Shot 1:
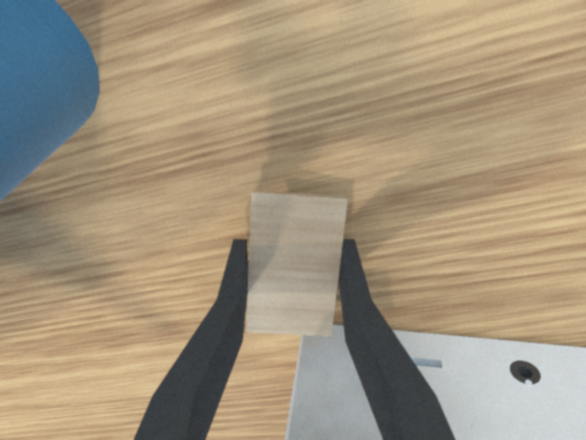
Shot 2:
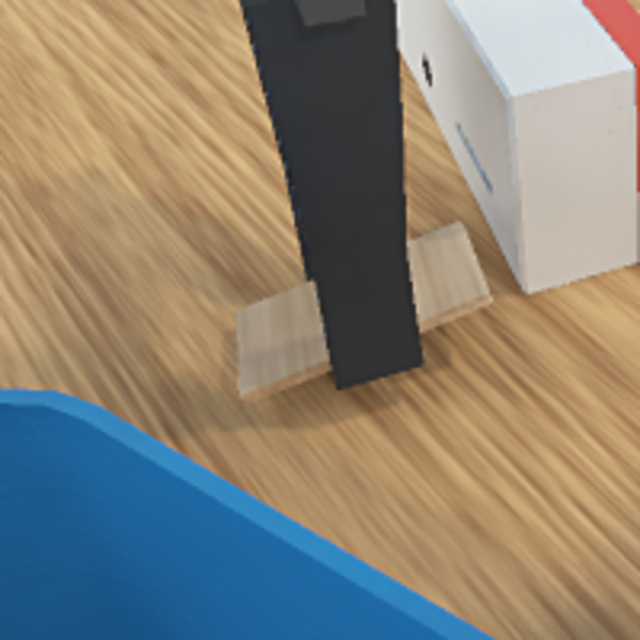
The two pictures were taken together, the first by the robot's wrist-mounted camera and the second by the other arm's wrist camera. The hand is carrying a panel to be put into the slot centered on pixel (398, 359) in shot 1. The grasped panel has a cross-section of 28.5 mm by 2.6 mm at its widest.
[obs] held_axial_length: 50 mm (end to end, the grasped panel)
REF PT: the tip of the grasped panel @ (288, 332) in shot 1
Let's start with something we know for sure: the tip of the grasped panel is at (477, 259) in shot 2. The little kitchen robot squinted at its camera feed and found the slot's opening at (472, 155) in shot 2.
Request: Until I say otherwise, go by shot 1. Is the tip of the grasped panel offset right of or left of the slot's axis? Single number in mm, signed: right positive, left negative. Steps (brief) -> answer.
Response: Leading end at (288, 332), slot at (398, 359)
Gap along the axis ≈ 9.9 mm
Pushed straight in, it lands at (289, 351)
Its miss has a component of 109.3 px left
Scale that way ≈ 2.91 px/mm
Offset = 109.3 / 2.91 = 37.6 mm
So: -37.6
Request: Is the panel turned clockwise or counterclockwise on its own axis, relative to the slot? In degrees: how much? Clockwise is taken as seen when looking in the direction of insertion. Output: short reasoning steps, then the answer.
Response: Across its leading end, its midline runs from (246, 330) to (330, 334)
Matched to the slot, that would run from (247, 326) to (330, 337)
So it's rolled about 7° counterclockwise
So: Counterclockwise, 7°
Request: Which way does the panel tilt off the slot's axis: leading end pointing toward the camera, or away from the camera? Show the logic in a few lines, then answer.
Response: If it were straight, the panel would be seen about 42° from end-on
It's seen about 53° from end-on
Its back end leans 53 - 42 = 11° away from the camera, so its leading end points toward the camera
So: Toward
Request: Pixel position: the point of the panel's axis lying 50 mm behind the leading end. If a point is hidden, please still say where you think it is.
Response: (299, 194)
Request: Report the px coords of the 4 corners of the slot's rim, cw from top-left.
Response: (355, 351), (441, 360), (442, 368), (355, 359)
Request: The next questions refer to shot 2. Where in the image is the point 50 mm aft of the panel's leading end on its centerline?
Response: (239, 356)
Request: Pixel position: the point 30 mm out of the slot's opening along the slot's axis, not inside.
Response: (343, 186)
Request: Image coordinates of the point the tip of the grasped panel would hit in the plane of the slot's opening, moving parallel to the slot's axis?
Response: (523, 246)
